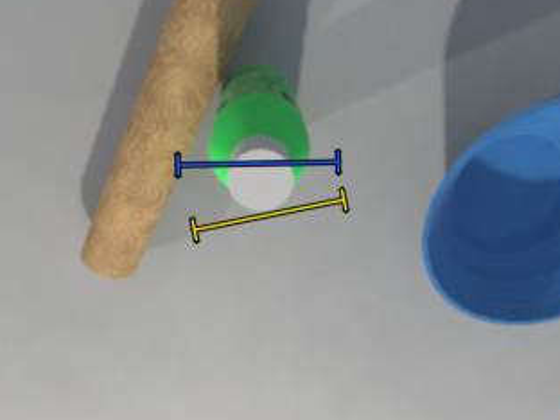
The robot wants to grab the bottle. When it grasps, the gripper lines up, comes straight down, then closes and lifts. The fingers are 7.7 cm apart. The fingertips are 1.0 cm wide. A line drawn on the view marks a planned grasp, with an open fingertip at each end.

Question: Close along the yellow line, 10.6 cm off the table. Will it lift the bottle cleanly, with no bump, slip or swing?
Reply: No.
